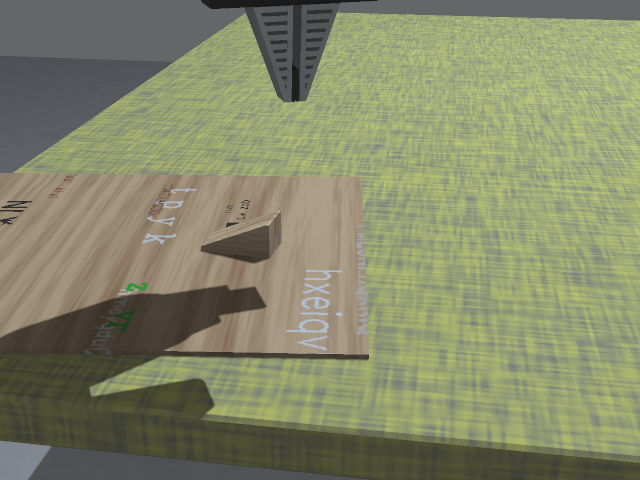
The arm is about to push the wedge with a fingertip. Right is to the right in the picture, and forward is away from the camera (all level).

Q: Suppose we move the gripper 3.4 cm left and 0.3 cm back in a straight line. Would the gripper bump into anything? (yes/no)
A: no
